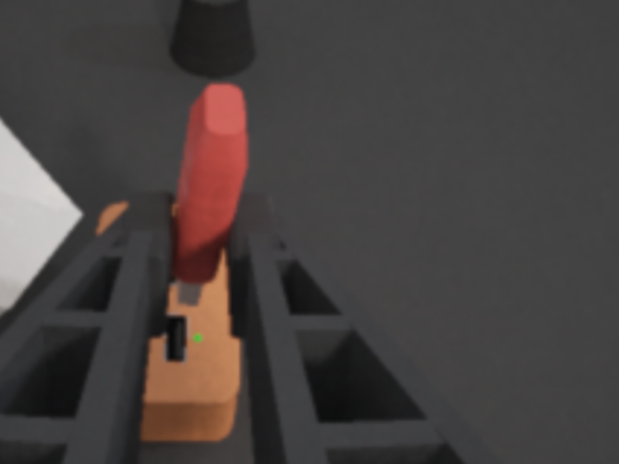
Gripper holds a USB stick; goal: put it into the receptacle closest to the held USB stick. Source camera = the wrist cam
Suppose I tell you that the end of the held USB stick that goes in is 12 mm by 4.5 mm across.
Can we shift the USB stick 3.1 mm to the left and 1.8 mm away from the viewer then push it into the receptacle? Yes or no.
No. Tilt the USB stick's tail end 6.4° to the left, pivoting on its lower end. Then make that move, and guide it straight in.
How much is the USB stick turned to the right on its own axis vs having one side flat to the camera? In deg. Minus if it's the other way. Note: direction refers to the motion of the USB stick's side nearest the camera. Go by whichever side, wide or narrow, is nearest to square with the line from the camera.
8.8
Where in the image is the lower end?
(188, 280)
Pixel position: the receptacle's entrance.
(176, 338)
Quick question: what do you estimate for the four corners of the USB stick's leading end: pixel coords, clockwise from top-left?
(178, 255), (199, 257), (198, 307), (176, 305)
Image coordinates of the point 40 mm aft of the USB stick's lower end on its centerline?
(215, 150)
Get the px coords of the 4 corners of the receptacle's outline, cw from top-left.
(166, 315), (186, 315), (185, 361), (164, 361)
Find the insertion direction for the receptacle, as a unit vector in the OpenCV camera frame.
[-0.02, 0.58, 0.81]
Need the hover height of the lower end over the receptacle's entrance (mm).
30.6 mm
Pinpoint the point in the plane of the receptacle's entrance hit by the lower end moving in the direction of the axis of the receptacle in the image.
(188, 344)
